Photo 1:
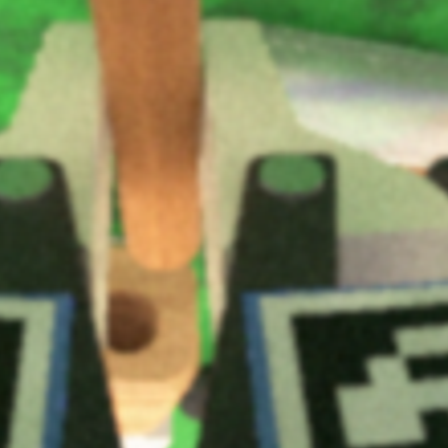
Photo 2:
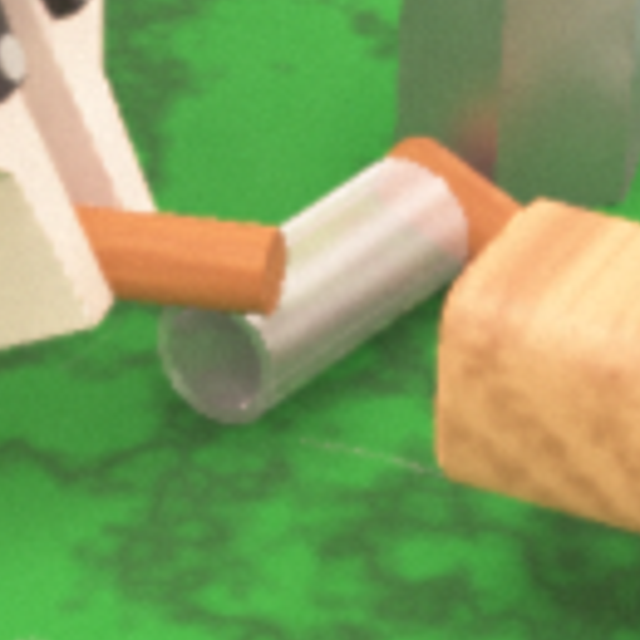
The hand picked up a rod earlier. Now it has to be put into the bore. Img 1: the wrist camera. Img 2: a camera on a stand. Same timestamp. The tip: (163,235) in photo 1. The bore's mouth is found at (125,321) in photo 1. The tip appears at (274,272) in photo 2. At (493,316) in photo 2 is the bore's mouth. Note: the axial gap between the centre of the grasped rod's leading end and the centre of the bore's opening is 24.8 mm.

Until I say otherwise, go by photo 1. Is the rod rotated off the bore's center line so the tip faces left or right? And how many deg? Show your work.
Tip at (163,235)
30 mm back along its center line: (152,94)
If it were straight, that would be at (210,107)
The difference has a component of 59.1 px left
At about 10.7 px/mm, that's 59.1 / 10.7 = 5.5 mm
Its back end leans asin(5.5 / 30) = 11° that way, so its tip points right
Final answer: Right, 11 degrees
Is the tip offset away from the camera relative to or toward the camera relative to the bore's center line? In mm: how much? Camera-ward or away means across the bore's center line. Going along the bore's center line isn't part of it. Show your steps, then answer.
Photo 1: tip at (163,235), bore at (125,321)
Photo 2: tip at (274,272), bore at (493,316)
Let g be the gap along the axis, d the offset away from photo 1's camera, and s the offset to the right in photo 1
s ≈ 0.9 mm
In photo 1 it looks 11.4 mm out along the axis: 0.33 g + 0.94 d - 0.01 s = 11.4
In photo 2 it looks 22.3 mm out along the axis: 0.94 g - 0.26 d - 0.21 s = 22.3
Solving: g = 24.9 mm, d = 3.4 mm
Final answer: Away, 3.4 mm
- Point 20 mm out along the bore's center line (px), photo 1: (142,271)
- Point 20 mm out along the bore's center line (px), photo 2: (309,267)
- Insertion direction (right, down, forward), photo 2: [0.93, 0.22, -0.30]
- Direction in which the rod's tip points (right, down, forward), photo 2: [0.98, 0.11, -0.16]
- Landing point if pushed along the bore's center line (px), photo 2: (499,332)
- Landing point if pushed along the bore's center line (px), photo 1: (138,303)
